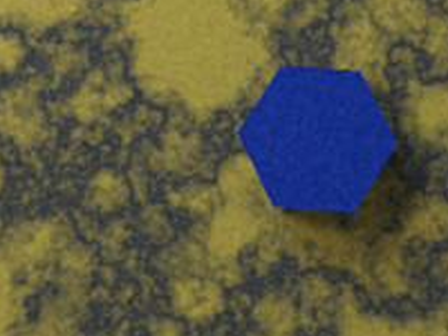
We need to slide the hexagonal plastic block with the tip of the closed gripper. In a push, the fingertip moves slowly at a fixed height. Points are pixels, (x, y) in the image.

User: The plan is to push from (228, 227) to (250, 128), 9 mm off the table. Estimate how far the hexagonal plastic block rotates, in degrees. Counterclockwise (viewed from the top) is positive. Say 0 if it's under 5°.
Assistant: -29
